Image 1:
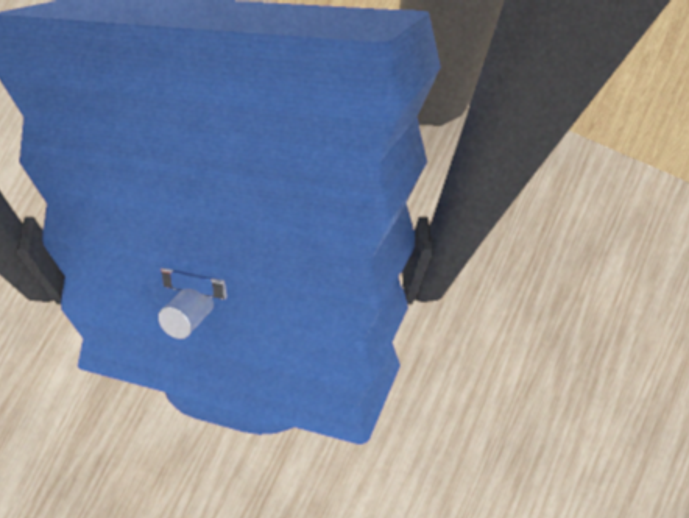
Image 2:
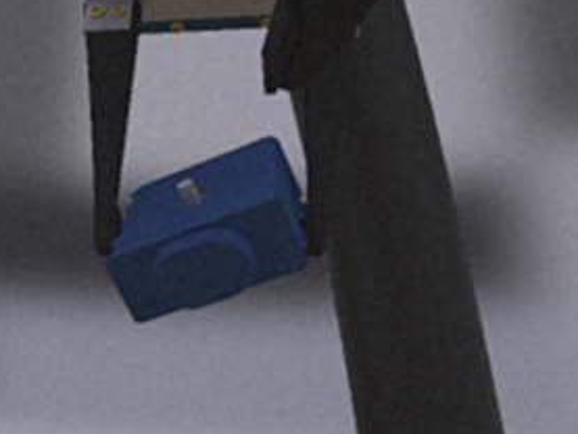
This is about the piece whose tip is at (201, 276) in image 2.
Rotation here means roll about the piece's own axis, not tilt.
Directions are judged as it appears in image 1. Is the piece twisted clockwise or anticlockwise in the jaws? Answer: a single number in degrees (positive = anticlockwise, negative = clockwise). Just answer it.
-21
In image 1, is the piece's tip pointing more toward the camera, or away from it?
away
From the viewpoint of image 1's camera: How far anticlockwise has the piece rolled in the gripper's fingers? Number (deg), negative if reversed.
-21
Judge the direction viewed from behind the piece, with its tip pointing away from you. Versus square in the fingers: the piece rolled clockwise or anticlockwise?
clockwise
